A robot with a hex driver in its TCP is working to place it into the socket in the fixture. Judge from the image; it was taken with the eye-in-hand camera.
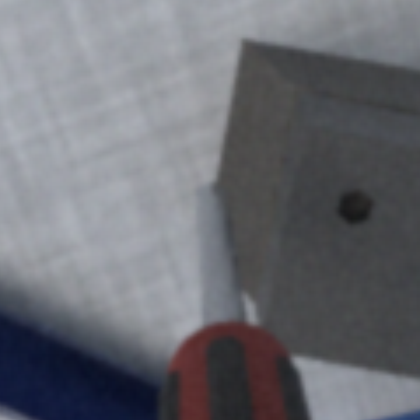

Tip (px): (211, 197)
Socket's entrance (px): (355, 207)
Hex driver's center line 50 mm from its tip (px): (221, 288)
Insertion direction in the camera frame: [-0.02, -0.48, 0.88]
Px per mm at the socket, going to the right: 6.8
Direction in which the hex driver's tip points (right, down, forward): [-0.05, -0.45, 0.89]
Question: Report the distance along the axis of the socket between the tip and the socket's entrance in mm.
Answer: Hard to tell when looking along the axis: probably 0 to 12 mm. A side view would settle it.
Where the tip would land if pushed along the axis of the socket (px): (211, 193)
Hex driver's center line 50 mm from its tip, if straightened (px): (207, 302)
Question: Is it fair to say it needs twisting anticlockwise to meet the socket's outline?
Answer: No
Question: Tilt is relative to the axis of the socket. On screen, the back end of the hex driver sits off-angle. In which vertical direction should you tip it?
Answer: Down
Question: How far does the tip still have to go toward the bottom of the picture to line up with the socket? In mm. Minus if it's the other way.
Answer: +2.1
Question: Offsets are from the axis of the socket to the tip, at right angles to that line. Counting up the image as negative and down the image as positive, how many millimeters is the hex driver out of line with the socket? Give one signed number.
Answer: -2.1 mm
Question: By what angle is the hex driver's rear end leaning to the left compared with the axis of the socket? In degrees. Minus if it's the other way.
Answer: -2
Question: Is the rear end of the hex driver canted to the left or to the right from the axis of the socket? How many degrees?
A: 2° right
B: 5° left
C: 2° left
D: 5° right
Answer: A
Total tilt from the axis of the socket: 3°
